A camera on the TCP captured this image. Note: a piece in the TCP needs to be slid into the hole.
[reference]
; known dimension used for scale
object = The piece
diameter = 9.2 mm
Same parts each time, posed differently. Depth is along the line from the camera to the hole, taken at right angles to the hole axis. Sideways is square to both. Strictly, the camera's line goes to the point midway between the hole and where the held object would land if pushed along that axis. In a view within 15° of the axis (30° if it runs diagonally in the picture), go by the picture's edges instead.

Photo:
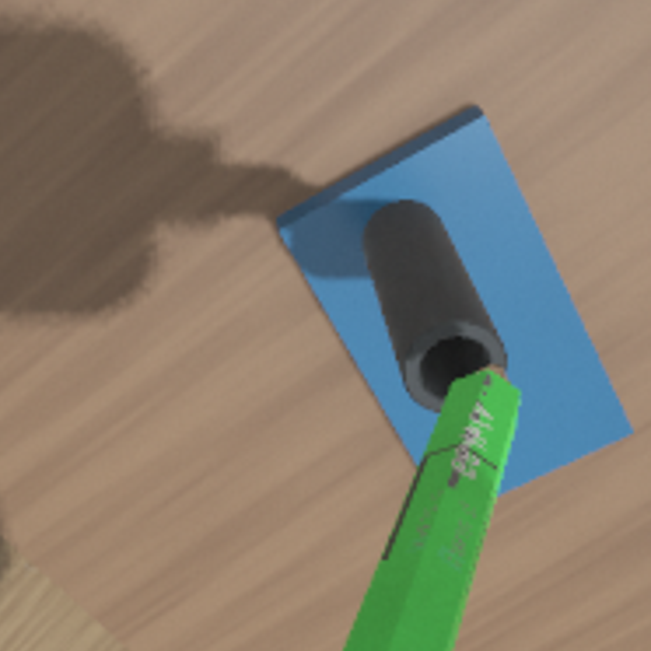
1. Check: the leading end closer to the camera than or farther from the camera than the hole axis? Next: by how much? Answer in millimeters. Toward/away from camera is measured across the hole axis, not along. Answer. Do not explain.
4 mm closer

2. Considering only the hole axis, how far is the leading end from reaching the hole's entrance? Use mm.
10 mm

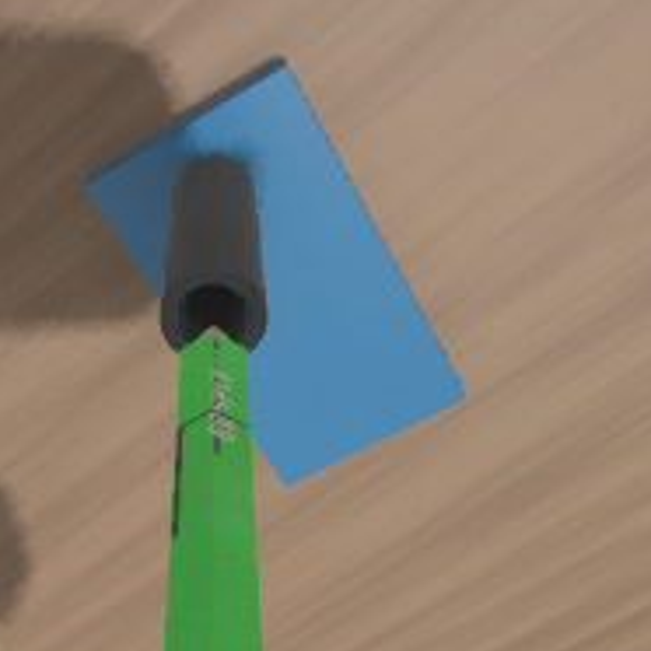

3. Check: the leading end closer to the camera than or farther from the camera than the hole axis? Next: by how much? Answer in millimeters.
0 mm

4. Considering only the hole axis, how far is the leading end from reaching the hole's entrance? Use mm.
3 mm

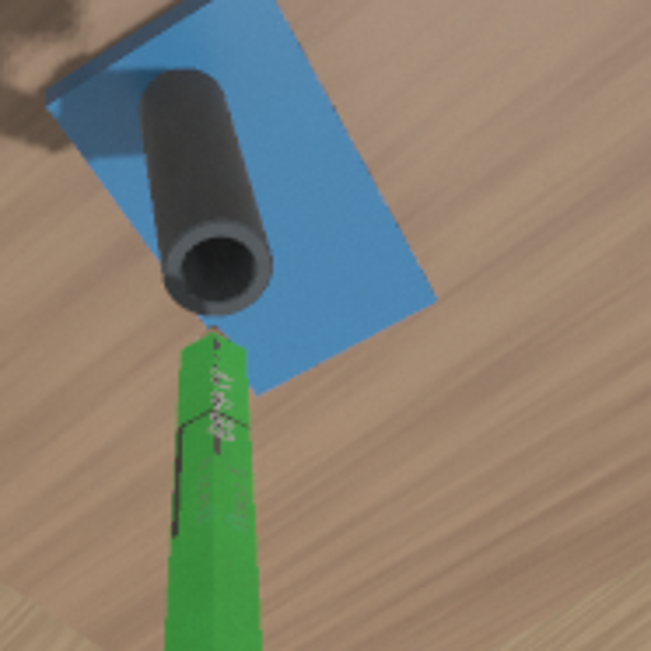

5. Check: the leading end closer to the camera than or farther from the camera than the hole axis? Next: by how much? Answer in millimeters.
6 mm farther

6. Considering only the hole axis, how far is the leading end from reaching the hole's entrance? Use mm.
3 mm
